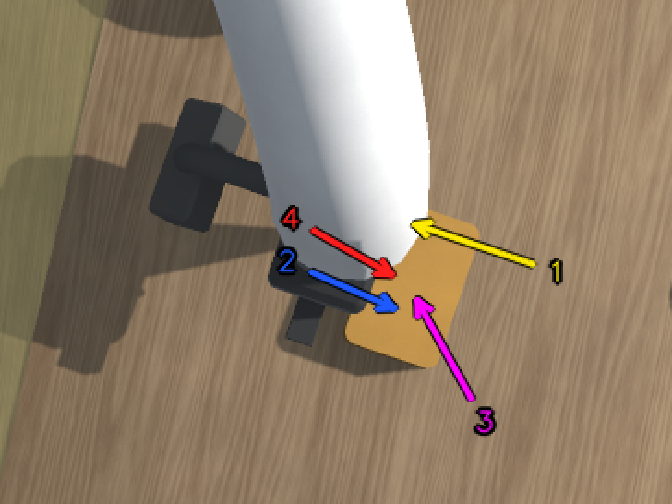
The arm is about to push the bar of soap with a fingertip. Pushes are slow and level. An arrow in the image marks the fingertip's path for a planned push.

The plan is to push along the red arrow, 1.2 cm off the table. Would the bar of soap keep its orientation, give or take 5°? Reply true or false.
true
